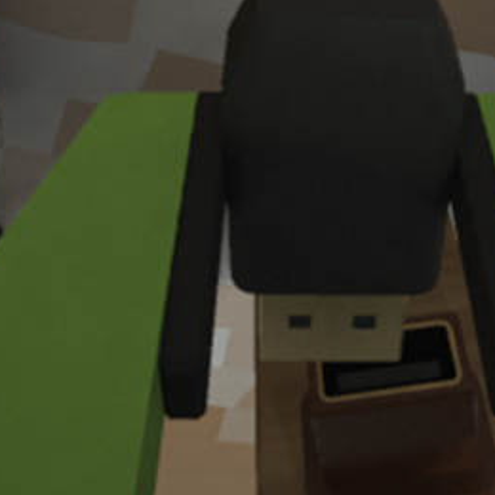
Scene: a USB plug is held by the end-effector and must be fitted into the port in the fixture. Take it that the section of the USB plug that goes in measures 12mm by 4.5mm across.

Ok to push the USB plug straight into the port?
No. Swing the USB plug's rear end 8° left, pivoting on its tip. Turn it 3° counterclockwise, as seen from its rear end. Shift the USB plug 4.8 mm right and 1.8 mm farther from the camera. Then guide it straight in.
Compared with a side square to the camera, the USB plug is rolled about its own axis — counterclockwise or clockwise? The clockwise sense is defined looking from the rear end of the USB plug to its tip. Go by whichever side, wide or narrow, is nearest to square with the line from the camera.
Counterclockwise
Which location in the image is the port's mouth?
[386, 360]
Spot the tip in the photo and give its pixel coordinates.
[329, 335]
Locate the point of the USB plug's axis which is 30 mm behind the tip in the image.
[340, 80]
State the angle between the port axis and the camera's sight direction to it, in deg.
28°
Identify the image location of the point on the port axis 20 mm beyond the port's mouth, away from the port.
[369, 221]
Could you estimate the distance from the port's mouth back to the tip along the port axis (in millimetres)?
8.6 mm
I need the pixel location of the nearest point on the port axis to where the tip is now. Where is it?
[379, 305]
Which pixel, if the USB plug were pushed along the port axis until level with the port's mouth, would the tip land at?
[339, 390]
